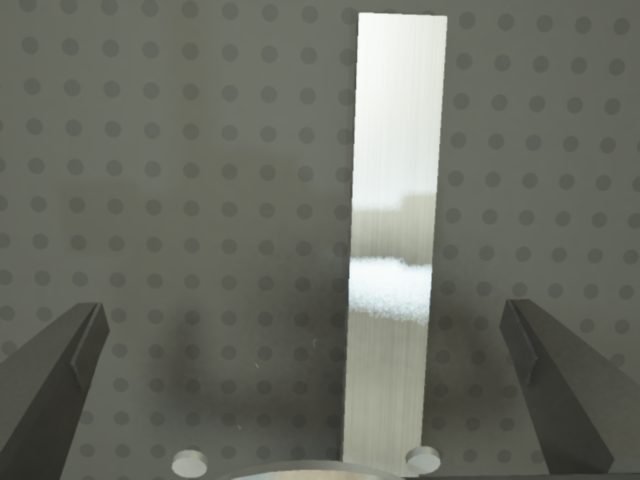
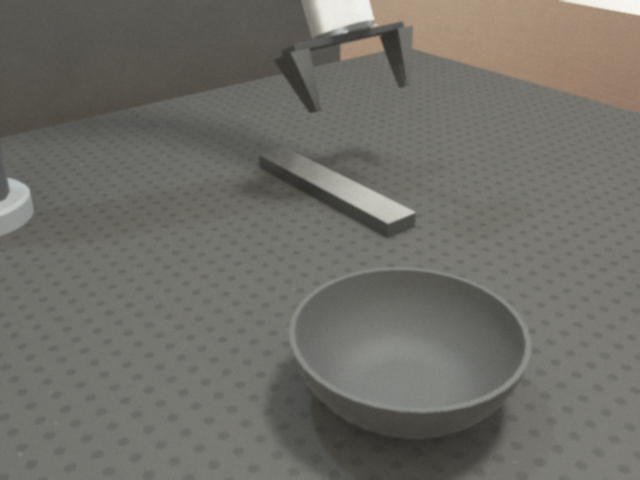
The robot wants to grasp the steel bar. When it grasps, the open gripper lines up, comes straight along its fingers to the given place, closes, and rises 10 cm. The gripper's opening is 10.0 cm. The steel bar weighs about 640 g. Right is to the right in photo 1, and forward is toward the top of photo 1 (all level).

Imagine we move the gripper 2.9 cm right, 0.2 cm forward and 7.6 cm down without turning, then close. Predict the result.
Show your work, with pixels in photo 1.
Open fingertips: (252, 252) and (507, 251)
Their height above the table: 0.9 cm
Way in: clear.
The fingers overlap it by 0.8 cm from their tips.
Width at the pads: 3.1 cm
Once gripped, the pads press on it head-on.
Weight: about 640 g
Center of mass: (388, 265)
The pads can hold that.
Answer: It's held firmly, and lifts cleanly.

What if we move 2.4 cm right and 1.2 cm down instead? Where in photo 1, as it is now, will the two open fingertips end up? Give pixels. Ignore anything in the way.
(210, 302) and (572, 299)

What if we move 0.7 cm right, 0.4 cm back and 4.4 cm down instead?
(175, 286) and (475, 284)

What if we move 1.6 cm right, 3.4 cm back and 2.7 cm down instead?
(198, 396) and (517, 392)

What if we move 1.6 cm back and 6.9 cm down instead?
(173, 301) and (435, 299)

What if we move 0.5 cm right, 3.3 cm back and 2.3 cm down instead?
(156, 399) and (484, 395)

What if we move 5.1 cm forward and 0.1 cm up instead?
(90, 106) and (515, 106)

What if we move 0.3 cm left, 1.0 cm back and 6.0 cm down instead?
(160, 292) and (435, 290)

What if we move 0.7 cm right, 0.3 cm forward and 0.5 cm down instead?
(139, 299) and (521, 296)
